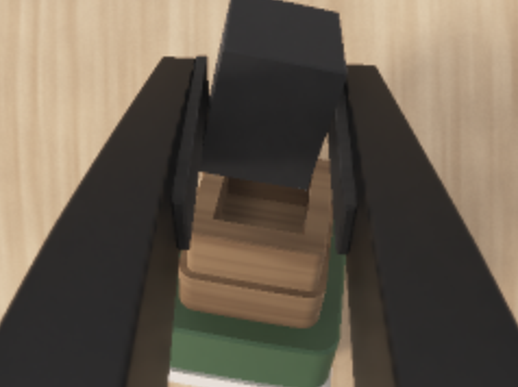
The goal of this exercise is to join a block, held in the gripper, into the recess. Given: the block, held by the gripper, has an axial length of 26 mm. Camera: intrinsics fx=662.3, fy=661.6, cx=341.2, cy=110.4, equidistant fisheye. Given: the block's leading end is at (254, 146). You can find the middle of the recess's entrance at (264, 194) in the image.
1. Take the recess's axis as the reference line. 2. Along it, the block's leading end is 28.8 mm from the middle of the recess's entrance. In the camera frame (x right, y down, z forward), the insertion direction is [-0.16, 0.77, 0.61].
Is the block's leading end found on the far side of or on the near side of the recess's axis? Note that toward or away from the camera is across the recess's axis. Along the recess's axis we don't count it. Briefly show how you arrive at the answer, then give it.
Leading end at (254, 146), recess at (264, 194)
Gap along the axis ≈ 28.8 mm
Pushed straight in, it lands at (245, 243)
Its miss has a component of 51.5 px to the near side
Scale that way ≈ 3.29 px/mm
Offset = 51.5 / 3.29 = 15.7 mm
So: Near side
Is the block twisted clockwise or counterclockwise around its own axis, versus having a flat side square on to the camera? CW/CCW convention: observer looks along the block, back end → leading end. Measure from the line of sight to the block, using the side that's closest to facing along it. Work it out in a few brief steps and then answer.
Across its leading end, its midline runs from (202, 137) to (305, 155)
Square to the camera, that would run from (203, 132) to (304, 159)
So it's rolled about 8° counterclockwise
So: Counterclockwise
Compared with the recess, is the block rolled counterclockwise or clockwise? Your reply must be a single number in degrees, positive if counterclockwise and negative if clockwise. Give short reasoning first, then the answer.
Across its leading end, its midline runs from (202, 137) to (305, 155)
Matched to the recess, that would run from (203, 132) to (304, 159)
So it's rolled about 7° counterclockwise
So: 7
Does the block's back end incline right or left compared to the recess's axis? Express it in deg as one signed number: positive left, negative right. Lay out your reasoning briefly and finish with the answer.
Leading end at (254, 146)
20 mm back along its center line: (277, 58)
If it were straight, that would be at (263, 58)
The difference has a component of 14.4 px right
At about 5.91 px/mm, that's 14.4 / 5.91 = 2.4 mm
Its back end leans asin(2.4 / 20) = 7° that way, so its leading end points left
So: -7
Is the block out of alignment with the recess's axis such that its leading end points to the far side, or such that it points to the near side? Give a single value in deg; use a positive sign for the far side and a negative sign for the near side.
-2
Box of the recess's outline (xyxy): [212, 157, 312, 234]
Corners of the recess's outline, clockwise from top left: (229, 157), (312, 171), (304, 234), (212, 219)
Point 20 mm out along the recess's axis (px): (272, 129)
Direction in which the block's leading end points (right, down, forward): [-0.28, 0.77, 0.57]
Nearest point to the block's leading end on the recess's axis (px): (276, 97)
